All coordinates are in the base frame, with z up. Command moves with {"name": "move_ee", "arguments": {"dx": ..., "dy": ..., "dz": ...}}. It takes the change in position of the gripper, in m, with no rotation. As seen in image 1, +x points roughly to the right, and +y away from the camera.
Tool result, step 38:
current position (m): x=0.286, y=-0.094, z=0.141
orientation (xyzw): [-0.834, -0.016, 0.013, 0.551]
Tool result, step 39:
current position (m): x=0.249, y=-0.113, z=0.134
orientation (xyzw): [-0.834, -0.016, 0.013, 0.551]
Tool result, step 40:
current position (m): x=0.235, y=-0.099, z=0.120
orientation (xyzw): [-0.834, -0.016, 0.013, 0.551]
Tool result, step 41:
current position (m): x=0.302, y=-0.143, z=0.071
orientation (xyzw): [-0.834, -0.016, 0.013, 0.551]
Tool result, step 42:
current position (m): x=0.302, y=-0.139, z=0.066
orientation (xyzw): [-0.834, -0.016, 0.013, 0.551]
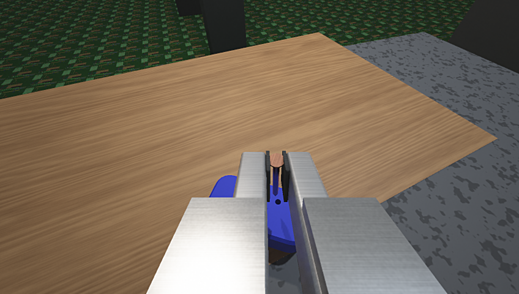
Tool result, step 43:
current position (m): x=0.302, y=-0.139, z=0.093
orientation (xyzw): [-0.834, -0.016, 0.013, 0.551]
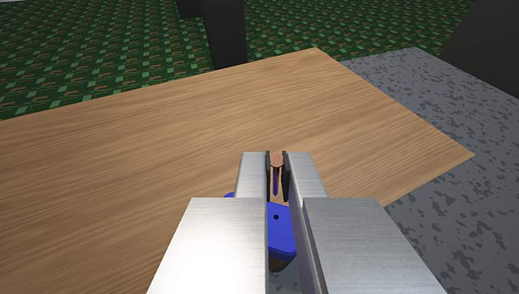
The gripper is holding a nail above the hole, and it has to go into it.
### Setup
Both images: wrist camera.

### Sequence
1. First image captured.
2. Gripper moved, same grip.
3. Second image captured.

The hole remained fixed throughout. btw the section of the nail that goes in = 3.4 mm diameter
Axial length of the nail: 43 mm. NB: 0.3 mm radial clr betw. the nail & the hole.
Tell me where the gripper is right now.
x=0.302, y=-0.139, z=0.093
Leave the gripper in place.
{"name": "move_ee", "arguments": {"dx": 0.000, "dy": 0.000, "dz": 0.000}}
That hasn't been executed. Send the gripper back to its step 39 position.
{"name": "move_ee", "arguments": {"dx": -0.053, "dy": 0.026, "dz": 0.041}}
